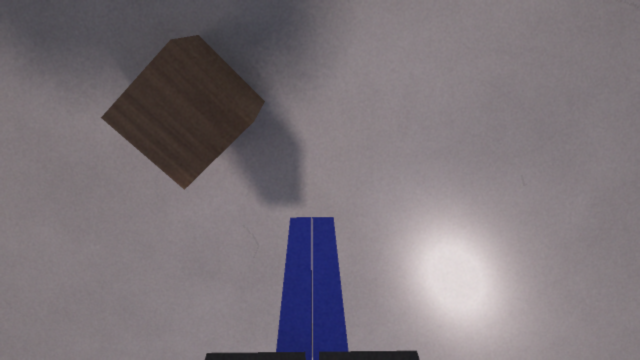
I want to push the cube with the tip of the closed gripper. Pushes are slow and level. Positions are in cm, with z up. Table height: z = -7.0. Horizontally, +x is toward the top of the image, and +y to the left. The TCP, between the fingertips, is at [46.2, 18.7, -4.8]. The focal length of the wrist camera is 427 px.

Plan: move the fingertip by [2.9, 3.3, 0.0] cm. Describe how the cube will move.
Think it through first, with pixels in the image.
The push goes from [312, 249] to [194, 158].
In the image, it goes mostly left.
The center of mass is at [191, 108]. Projected to the push's height, it's at [184, 114].
The push's line passes below the center of mass.
Pushing left, below the center of mass, turns it clockwise.
Answer: It slides, and turns clockwise by about 20° (seen from above).

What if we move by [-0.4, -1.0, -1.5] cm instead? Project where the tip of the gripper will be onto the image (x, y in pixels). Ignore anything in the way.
[340, 237]

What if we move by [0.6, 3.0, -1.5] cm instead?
[221, 211]

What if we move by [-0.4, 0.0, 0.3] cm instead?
[312, 266]
